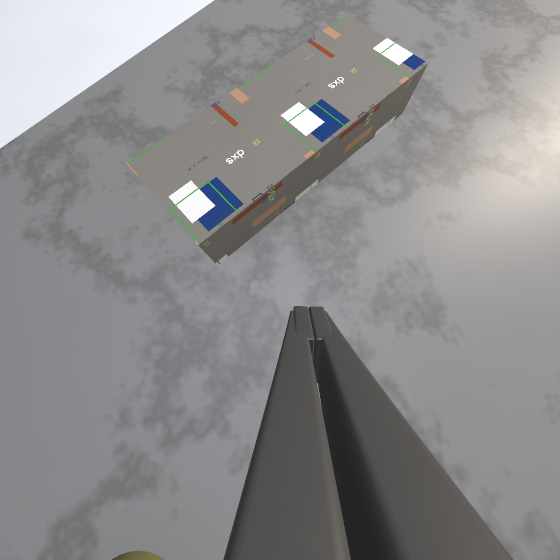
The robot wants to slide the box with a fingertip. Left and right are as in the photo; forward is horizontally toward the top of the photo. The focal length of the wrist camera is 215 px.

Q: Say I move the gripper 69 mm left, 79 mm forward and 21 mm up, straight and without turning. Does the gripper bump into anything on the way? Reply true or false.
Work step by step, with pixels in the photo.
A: Path of the gripper's tip: (307, 324) to (160, 152)
Height above the table: 12 mm to 33 mm
After 49 mm, a finger hits the box at (224, 224).
Answer: true

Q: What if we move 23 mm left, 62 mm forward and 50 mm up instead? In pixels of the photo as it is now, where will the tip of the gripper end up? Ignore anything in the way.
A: (242, 115)
